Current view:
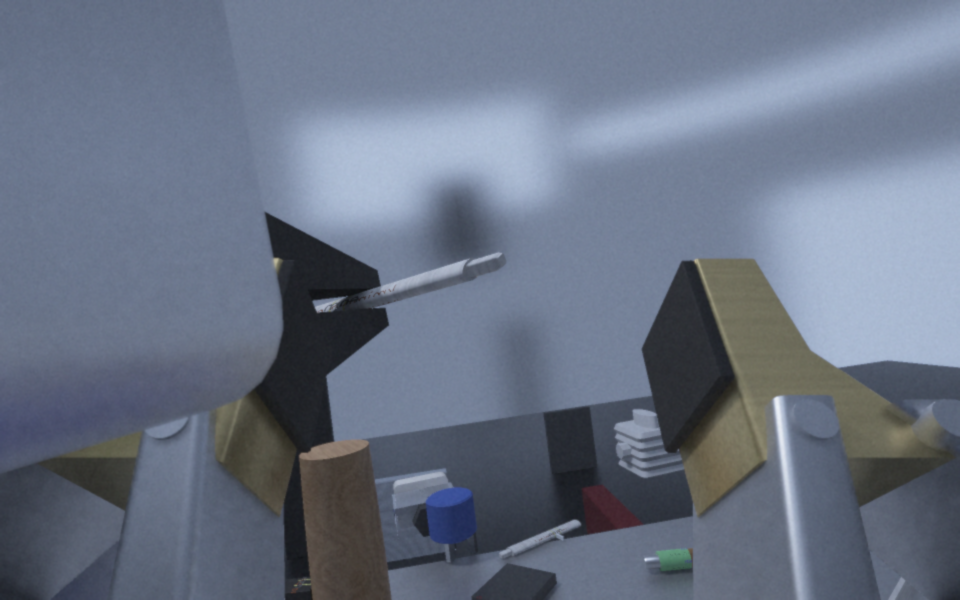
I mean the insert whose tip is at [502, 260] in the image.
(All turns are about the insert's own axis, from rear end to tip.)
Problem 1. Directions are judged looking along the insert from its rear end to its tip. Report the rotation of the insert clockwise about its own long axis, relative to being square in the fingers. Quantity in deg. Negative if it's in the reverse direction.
20.1
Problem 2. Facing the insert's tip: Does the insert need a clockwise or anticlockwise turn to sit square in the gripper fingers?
clockwise
